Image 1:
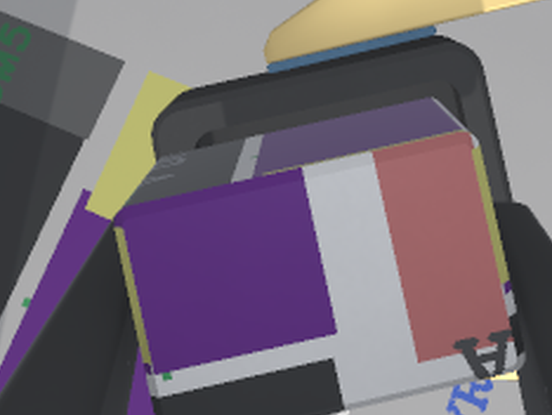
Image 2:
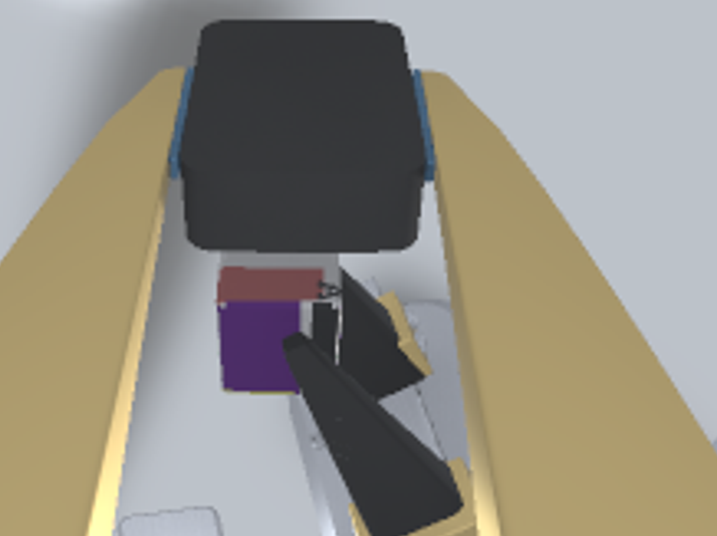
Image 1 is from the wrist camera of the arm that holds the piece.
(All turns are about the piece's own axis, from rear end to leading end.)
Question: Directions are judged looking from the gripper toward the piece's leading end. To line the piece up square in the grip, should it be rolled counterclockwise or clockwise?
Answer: Clockwise
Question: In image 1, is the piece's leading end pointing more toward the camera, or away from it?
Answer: Away
